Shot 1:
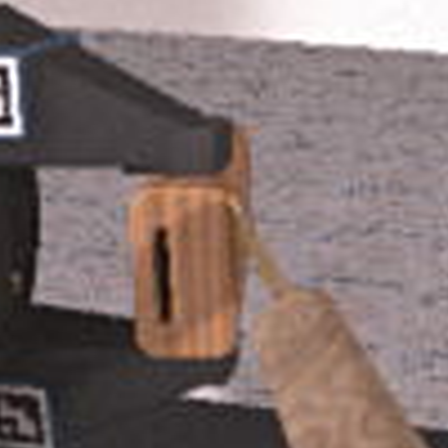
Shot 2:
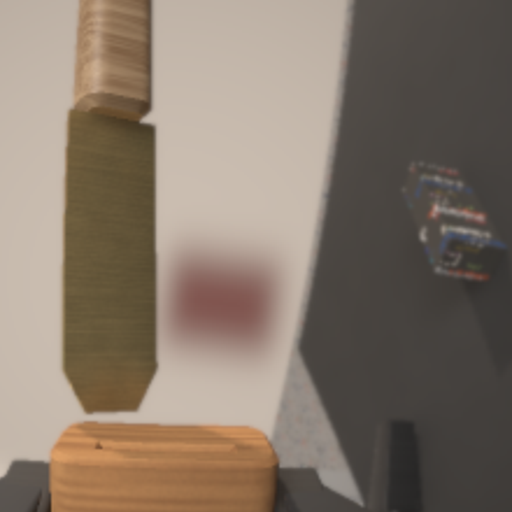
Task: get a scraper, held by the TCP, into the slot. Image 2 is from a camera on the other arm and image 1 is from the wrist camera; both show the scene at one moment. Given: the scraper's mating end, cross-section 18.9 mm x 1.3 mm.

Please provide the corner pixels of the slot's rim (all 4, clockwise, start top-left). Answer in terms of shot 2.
(102,442), (229,446), (231,451), (101,447)

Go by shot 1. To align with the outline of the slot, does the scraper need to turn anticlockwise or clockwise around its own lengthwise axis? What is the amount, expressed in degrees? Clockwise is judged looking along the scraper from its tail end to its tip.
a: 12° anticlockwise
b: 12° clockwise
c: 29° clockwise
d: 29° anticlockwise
c

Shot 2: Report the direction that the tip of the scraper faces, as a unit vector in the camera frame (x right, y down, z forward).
[0.01, 0.99, -0.14]

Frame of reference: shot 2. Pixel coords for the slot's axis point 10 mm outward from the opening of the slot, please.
(167,385)

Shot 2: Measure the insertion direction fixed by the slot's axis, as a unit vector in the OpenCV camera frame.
[-0.03, 1.00, 0.03]

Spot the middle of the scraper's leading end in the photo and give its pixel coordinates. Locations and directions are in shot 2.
(111,412)

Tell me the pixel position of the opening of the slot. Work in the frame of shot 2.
(166,447)

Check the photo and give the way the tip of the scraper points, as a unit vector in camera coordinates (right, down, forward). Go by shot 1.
[-0.26, -0.18, 0.95]

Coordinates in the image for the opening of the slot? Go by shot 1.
(164,279)

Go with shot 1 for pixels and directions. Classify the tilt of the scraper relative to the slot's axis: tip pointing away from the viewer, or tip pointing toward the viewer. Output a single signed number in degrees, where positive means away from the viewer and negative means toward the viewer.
+5

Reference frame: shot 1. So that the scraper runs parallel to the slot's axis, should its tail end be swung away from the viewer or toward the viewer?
away

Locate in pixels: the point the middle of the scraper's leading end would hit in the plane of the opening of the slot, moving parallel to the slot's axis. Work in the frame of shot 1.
(253,228)

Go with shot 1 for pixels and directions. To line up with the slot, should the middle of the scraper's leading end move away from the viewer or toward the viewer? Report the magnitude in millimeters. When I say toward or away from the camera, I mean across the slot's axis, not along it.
away, 14.7 mm

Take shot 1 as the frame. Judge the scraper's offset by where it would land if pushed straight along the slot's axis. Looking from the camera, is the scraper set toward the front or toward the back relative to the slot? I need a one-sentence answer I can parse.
It is set toward the front.

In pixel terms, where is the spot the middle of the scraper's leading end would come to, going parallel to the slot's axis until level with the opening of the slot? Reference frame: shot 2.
(111,414)

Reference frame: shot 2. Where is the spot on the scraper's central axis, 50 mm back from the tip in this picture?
(111,154)

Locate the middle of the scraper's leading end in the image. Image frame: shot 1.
(253,229)

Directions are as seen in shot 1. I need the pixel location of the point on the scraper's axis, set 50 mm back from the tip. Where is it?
(296,319)

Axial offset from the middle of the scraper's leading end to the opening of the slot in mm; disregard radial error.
0.5 mm

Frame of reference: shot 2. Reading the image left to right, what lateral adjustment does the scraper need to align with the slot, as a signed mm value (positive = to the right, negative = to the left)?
+9.3 mm

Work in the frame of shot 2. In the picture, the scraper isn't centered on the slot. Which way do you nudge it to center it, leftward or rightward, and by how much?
Rightward, 9.3 mm
